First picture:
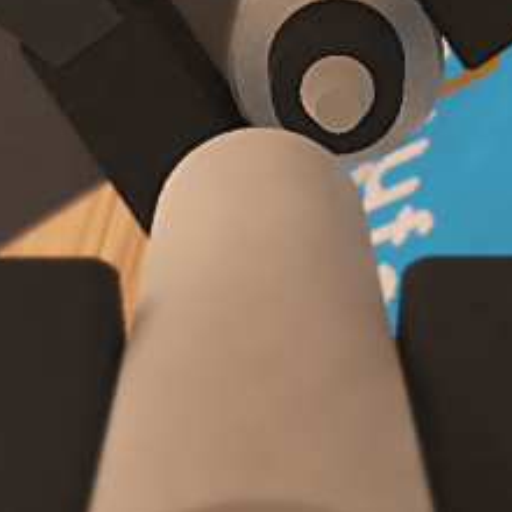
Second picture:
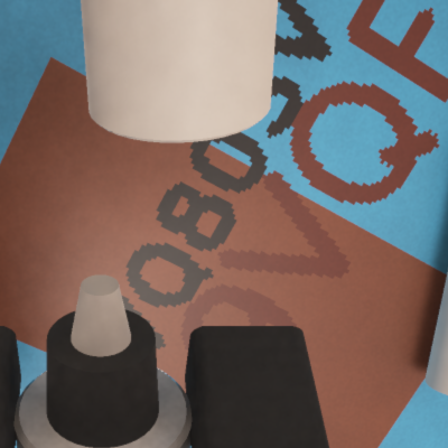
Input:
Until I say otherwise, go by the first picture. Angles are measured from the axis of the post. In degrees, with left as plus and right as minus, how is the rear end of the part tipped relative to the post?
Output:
-2°

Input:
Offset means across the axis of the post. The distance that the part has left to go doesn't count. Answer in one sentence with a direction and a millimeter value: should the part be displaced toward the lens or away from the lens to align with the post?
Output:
It should be displaced 3.9 mm toward the lens.

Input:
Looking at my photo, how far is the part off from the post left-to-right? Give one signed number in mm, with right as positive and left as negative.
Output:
-5.0 mm

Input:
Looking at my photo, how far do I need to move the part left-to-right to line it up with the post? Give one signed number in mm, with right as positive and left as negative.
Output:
+5.0 mm
